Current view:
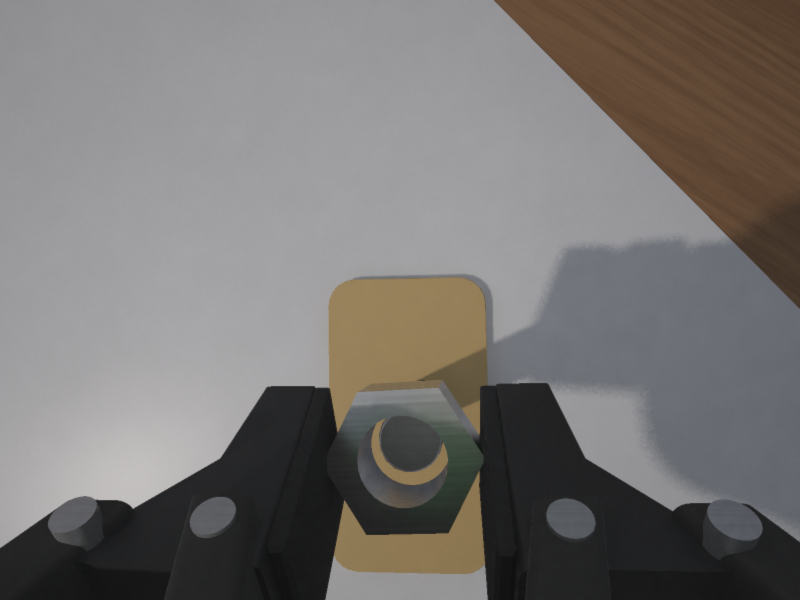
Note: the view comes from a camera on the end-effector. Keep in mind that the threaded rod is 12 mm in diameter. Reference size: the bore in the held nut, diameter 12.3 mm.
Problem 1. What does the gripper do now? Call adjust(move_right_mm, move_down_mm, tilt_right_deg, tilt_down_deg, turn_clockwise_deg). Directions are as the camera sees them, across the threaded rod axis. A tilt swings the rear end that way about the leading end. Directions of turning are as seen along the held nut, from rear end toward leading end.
adjust(-1.3, 2.9, 2, 0, 0)
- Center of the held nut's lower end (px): [410, 444]
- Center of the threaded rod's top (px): [410, 440]
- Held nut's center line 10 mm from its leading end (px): [402, 461]
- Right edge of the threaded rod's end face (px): [441, 441]
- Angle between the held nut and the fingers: 33°
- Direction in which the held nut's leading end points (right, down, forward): [0.12, 0.04, 0.99]
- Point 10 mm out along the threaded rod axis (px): [405, 454]
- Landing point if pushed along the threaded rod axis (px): [417, 424]
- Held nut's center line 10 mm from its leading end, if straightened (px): [405, 461]
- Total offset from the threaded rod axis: 3.1 mm
